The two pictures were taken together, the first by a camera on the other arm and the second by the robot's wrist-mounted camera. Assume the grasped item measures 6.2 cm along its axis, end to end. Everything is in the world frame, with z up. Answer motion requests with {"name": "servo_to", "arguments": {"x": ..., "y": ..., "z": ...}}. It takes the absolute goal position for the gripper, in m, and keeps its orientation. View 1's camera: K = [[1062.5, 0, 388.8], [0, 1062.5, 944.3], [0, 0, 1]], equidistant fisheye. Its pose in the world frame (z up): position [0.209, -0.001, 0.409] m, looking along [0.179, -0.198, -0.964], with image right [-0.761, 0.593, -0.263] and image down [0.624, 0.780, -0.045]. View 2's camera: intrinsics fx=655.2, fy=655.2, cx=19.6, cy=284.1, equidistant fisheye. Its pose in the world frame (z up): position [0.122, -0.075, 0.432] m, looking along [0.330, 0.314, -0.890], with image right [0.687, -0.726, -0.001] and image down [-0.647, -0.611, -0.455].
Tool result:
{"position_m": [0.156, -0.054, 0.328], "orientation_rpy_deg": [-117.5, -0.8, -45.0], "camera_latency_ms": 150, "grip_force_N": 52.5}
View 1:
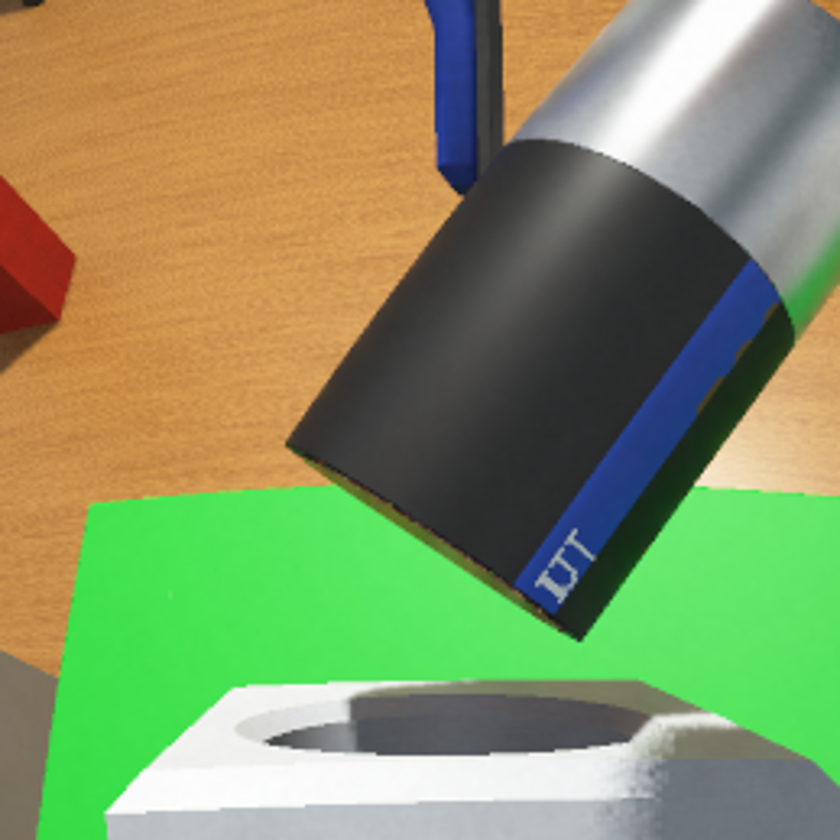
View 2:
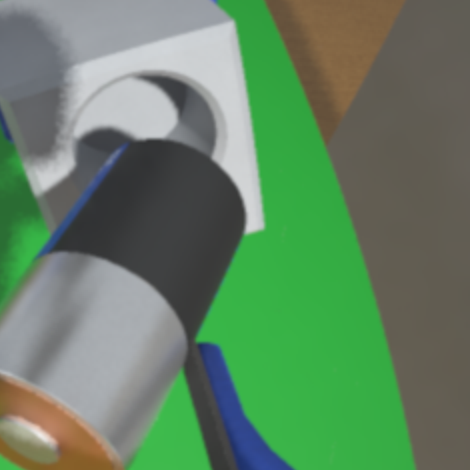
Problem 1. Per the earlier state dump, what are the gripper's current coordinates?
[0.156, -0.054, 0.328]
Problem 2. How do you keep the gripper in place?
{"name": "servo_to", "arguments": {"x": 0.156, "y": -0.054, "z": 0.328}}
